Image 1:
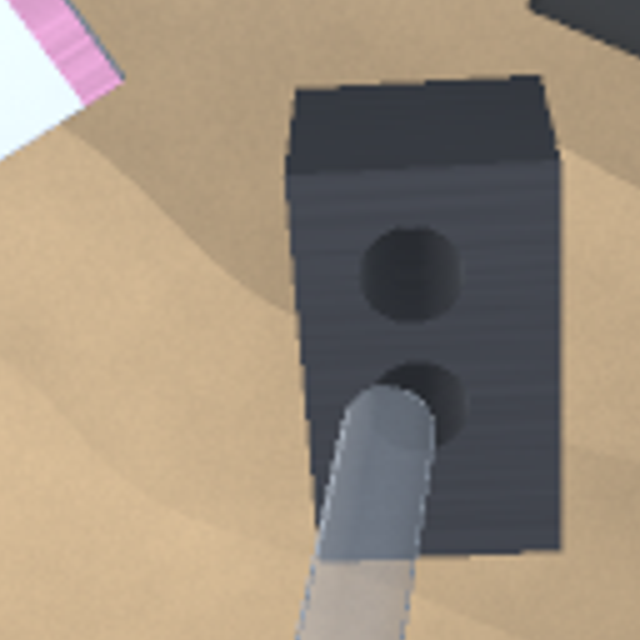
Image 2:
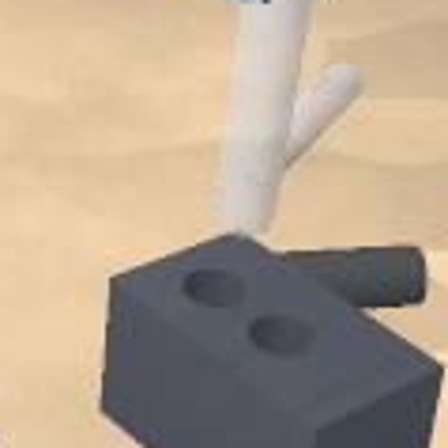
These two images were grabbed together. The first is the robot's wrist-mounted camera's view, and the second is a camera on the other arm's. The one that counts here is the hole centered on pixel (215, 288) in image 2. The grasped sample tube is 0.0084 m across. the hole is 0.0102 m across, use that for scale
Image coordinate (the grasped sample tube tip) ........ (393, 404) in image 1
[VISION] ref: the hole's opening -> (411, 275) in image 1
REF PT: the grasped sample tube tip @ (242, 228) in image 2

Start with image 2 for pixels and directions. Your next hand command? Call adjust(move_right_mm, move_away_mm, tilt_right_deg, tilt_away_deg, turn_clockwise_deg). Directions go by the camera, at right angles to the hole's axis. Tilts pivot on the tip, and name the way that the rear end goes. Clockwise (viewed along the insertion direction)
adjust(-2.9, 5.9, -1, 12, 0)
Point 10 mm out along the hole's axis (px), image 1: (413, 322)
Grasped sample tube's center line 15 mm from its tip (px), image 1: (372, 515)
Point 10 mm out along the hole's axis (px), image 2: (222, 229)
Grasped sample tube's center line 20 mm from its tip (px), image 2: (259, 117)
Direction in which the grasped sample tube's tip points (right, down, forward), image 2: [-0.11, 0.77, 0.62]
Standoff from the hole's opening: 14.0 mm
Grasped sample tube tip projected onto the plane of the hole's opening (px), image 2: (232, 312)
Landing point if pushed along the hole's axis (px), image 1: (393, 334)

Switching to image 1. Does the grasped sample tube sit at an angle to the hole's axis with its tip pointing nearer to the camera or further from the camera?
Nearer

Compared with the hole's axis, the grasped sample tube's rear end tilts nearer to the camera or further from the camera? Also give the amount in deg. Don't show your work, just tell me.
10 degrees further

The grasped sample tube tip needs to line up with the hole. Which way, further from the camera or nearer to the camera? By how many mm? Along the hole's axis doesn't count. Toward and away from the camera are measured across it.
6.3 mm nearer
